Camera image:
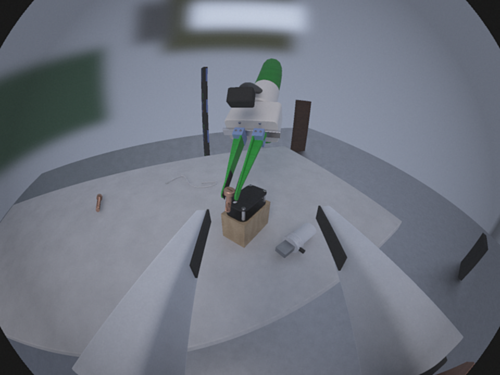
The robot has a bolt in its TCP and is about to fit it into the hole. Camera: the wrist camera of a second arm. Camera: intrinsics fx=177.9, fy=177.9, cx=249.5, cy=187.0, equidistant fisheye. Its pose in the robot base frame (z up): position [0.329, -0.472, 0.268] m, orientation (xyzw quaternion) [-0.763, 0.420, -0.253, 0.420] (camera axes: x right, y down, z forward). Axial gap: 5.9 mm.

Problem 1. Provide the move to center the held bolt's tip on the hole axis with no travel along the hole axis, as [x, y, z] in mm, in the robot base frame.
[30.3, 8.1, 0.0]
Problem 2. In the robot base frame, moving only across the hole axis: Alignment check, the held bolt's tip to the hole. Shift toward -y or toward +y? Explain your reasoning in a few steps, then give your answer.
Move to the right ≈ 11.9 mm, along [0.60, -0.80, 0.00]
Move away from the viewer ≈ 29.0 mm, along [0.80, 0.60, 0.00]
y: 11.9 × -0.8 + 29.0 × 0.6 = 7.9 mm
=> +y
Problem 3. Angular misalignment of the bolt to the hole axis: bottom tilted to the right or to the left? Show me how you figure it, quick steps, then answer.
Bottom at (227, 210)
30 mm back along its center line: (229, 193)
If it were straight, that would be at (226, 192)
The difference has a component of 2.5 px to the right
At about 0.76 px/mm, that's 2.5 / 0.76 = 3.3 mm
Its rear end leans asin(3.3 / 30) = 6° that way, so its bottom points to the left
=> left
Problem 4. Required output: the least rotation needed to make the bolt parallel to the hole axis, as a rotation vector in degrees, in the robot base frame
[-7, -2, 0]
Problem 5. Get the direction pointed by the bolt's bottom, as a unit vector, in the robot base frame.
[-0.03, 0.12, -0.99]
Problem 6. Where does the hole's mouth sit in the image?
(235, 201)
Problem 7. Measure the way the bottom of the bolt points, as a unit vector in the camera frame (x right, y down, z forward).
[-0.15, 0.83, 0.54]
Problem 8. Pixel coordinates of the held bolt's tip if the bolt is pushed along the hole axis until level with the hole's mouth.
(227, 213)
